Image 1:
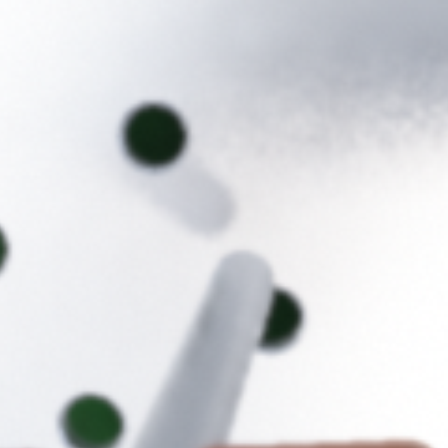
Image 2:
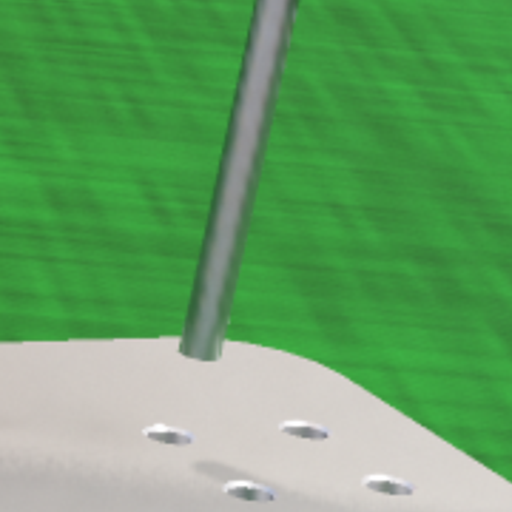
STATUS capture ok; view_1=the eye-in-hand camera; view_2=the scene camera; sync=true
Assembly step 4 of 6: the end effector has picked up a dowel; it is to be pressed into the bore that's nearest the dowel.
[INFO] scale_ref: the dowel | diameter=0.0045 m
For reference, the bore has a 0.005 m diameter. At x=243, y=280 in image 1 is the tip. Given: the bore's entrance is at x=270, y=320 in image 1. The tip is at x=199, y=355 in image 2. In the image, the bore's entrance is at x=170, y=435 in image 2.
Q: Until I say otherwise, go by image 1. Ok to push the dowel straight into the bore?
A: Not yet. Swing the dowel's rear end 3 deg right and 4 deg up in the image, pivoting on its tip. Shift the dowel 1.6 mm right and 5.4 mm down in the image. Then push it straight in.
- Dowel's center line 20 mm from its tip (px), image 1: x=208, y=372
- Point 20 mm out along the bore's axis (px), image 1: x=263, y=388
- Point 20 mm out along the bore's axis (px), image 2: x=198, y=257
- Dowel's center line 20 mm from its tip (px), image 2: x=239, y=172
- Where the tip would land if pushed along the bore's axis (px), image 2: x=183, y=453
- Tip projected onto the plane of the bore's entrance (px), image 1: x=249, y=252
